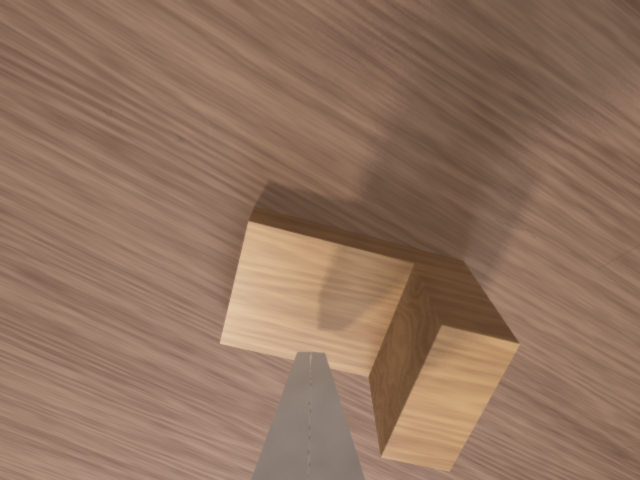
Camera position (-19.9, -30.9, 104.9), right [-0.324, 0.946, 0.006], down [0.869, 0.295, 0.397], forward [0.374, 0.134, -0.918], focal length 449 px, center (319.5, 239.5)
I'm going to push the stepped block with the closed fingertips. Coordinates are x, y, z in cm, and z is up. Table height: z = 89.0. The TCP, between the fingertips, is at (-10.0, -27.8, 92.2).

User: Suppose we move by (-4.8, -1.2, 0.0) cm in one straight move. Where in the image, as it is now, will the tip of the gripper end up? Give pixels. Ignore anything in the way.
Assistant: (323, 238)

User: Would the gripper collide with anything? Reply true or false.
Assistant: false

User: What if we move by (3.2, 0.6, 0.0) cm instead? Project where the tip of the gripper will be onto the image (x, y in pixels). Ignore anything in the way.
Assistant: (299, 436)

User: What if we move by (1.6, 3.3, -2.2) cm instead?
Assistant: (374, 382)

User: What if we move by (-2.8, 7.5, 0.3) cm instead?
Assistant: (543, 366)

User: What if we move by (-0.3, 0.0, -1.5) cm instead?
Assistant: (313, 334)

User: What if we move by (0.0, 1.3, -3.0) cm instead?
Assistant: (341, 328)

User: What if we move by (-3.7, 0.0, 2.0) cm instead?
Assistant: (351, 315)
